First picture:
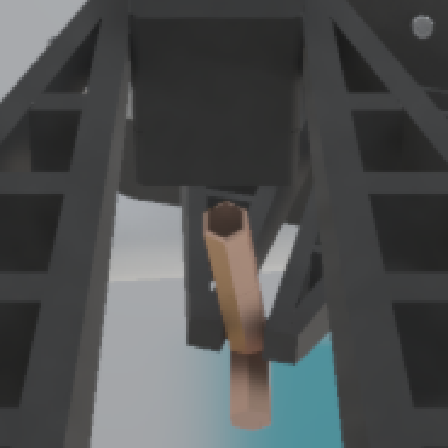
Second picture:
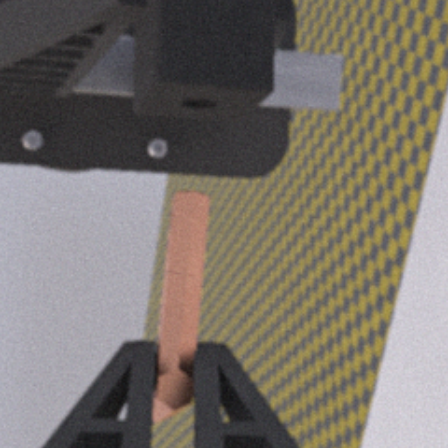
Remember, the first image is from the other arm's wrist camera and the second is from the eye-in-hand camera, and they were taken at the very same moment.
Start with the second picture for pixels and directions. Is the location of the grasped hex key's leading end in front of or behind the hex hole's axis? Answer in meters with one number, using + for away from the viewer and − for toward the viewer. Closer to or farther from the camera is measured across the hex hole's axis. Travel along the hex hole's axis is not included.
0.000
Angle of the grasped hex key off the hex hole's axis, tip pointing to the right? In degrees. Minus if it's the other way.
4
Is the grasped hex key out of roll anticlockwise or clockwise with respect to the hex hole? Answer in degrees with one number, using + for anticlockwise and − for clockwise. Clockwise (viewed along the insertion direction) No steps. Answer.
1
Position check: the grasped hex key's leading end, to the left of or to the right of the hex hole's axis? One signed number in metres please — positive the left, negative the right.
0.001
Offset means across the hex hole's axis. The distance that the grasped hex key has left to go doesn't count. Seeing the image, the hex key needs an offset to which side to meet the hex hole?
The right
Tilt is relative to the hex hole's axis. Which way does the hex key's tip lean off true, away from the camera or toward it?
Away
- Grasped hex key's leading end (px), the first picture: (225, 220)
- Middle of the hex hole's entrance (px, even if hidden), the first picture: (216, 129)
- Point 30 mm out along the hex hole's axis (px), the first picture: (216, 303)
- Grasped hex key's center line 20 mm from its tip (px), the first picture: (242, 305)
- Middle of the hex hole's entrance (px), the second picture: (200, 104)
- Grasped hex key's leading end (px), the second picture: (191, 196)
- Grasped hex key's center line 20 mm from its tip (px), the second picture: (178, 323)
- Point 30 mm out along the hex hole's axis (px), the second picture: (197, 299)
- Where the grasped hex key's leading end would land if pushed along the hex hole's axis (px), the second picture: (192, 104)
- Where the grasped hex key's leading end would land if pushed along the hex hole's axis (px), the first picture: (225, 133)
